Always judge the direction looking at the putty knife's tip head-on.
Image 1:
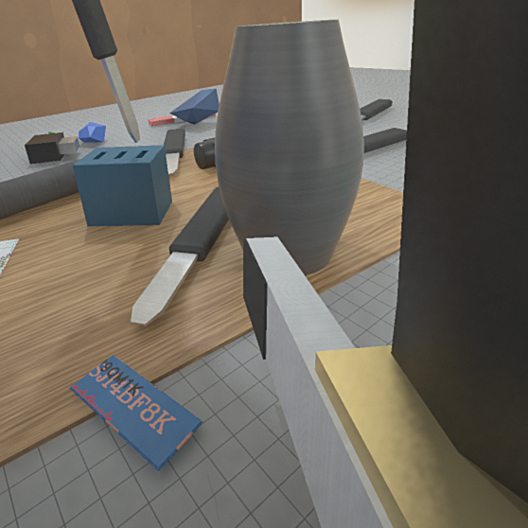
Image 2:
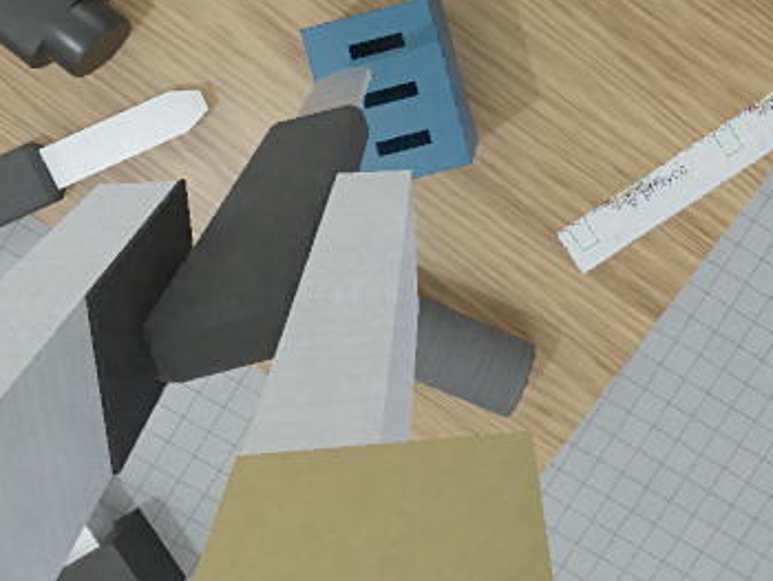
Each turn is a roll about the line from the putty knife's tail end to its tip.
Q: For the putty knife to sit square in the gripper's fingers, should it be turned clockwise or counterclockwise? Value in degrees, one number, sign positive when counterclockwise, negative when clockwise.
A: +12
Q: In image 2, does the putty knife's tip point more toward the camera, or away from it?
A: away
